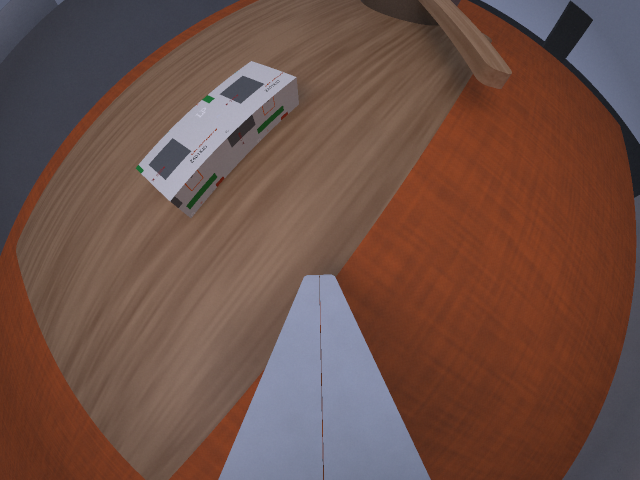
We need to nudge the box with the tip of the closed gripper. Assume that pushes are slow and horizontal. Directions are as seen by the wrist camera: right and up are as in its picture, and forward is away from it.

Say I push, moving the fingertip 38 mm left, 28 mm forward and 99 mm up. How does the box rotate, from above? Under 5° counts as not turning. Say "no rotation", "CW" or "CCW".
CCW

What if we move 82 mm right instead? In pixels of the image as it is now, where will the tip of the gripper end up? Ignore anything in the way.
(496, 272)

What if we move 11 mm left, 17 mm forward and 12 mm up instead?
(296, 247)

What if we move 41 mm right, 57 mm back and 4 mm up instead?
(516, 290)
